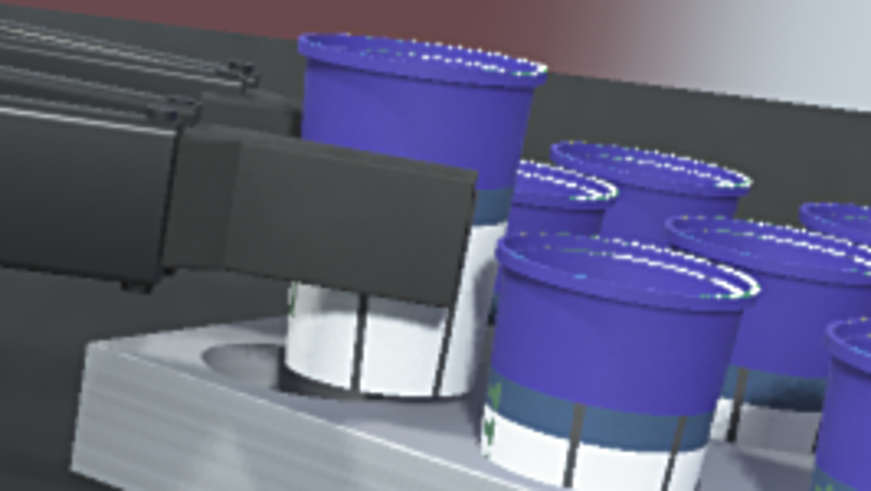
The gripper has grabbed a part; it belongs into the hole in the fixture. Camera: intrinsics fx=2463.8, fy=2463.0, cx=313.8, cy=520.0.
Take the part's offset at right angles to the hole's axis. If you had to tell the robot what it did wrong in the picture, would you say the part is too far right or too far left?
I'd say it's too far right.

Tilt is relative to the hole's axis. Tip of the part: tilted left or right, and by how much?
Right by 2°

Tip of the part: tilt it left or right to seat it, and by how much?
Left by 2°
